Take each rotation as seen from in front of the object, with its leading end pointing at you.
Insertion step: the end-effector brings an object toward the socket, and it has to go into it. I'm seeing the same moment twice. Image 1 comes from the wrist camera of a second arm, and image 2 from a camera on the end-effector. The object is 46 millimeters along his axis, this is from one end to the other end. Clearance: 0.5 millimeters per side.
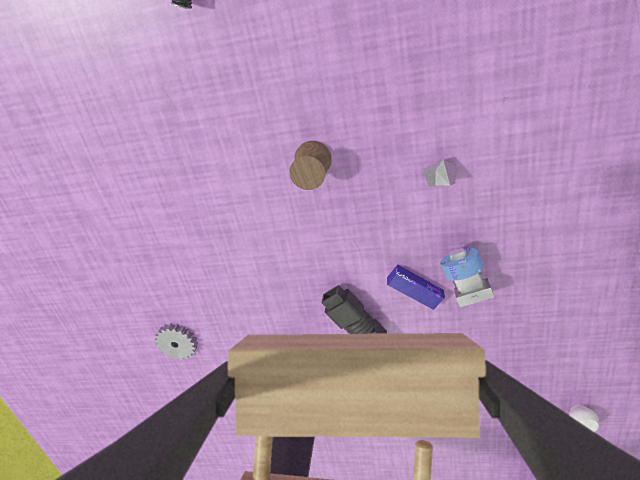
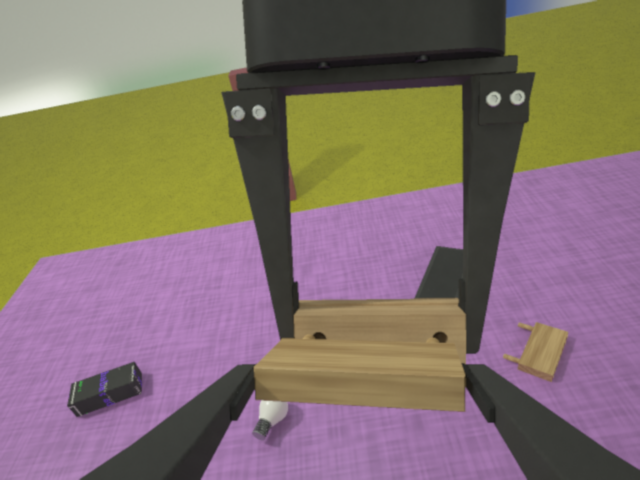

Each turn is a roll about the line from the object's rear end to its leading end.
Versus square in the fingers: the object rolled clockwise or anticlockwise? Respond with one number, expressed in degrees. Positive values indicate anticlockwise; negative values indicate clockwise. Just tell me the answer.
0
